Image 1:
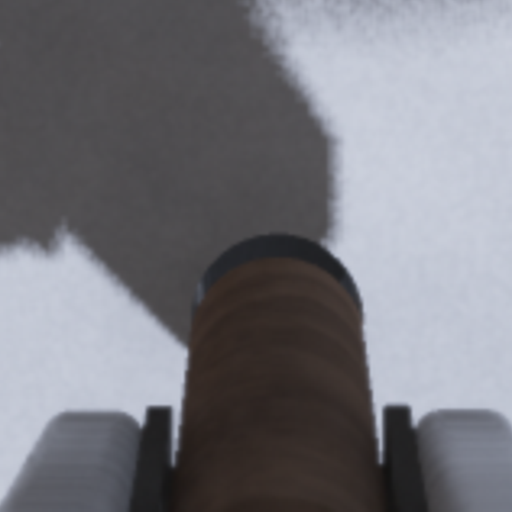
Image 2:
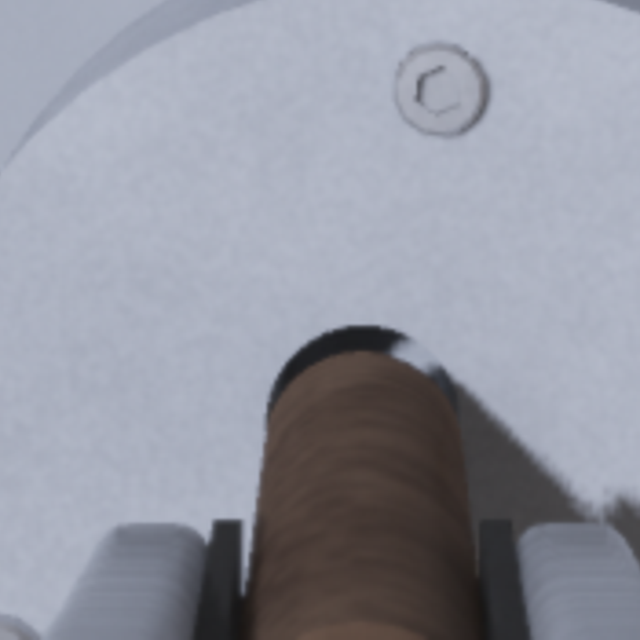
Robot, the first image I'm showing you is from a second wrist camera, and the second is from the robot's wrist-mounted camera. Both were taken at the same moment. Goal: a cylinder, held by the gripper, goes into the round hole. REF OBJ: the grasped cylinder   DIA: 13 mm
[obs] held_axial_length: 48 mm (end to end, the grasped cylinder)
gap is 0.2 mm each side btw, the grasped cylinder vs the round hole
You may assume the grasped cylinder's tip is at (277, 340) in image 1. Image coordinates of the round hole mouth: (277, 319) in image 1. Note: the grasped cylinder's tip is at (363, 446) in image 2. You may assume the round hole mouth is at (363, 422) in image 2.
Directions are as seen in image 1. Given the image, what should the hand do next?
It's lined up and straight, so slide it straight in.
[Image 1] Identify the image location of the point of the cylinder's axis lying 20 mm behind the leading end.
(277, 436)
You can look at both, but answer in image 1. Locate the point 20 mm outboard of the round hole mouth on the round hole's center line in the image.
(277, 409)
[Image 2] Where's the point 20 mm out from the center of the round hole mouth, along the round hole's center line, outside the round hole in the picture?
(363, 524)
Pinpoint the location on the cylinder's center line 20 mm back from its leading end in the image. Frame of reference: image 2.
(362, 554)
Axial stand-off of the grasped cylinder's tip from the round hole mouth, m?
0.0052 m
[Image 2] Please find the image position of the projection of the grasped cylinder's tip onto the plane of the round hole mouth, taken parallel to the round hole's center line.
(363, 422)
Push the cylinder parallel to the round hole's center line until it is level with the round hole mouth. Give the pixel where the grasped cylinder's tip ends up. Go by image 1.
(277, 319)
